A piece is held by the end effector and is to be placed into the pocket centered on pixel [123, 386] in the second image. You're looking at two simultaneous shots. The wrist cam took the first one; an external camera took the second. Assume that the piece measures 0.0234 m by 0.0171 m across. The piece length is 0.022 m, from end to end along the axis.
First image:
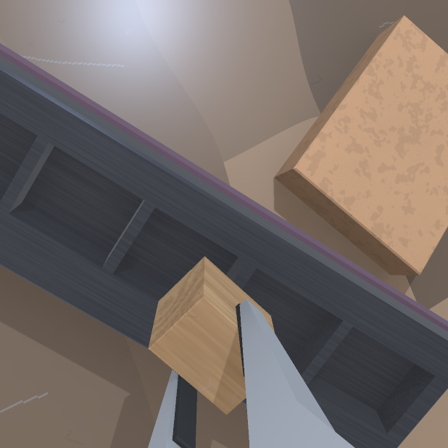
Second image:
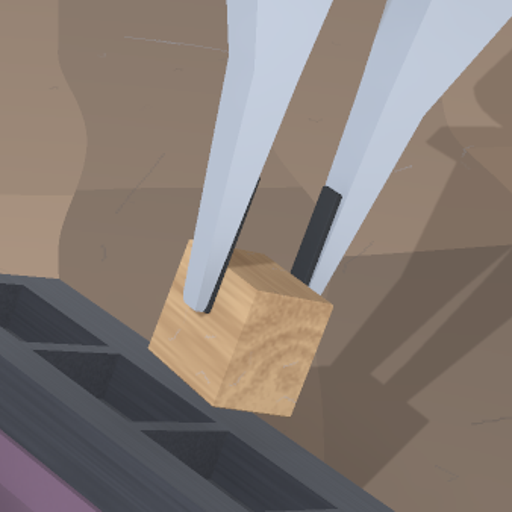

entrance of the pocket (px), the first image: (277, 326)
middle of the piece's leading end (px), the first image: (214, 308)
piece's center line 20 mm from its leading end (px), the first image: (215, 353)
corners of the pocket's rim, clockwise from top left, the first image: (256, 268), (343, 320), (296, 381), (211, 331)
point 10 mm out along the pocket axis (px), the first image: (282, 346)
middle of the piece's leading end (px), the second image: (217, 383)
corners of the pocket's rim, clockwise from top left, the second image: (31, 349), (120, 353), (217, 422), (128, 421)
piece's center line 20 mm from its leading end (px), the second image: (257, 280)
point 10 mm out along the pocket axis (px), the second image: (142, 336)
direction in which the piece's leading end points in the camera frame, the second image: [-0.35, 0.93, 0.12]
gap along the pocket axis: 10.9 mm
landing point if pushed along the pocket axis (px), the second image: (196, 439)
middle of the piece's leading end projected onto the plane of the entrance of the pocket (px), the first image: (214, 288)
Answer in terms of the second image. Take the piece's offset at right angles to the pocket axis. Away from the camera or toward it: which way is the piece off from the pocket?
toward
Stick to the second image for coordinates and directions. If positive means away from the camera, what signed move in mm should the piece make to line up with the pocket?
+14.1 mm
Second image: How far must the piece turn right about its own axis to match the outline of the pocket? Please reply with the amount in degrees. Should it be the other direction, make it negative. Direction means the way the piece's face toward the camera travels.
11
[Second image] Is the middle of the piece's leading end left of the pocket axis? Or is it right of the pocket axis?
right
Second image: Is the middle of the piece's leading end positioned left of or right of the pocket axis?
right
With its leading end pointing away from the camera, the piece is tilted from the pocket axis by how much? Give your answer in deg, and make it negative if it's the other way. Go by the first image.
0
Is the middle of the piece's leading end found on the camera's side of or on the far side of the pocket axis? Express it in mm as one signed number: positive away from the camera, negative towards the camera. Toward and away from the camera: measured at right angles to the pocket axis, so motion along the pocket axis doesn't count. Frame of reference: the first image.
-14.0
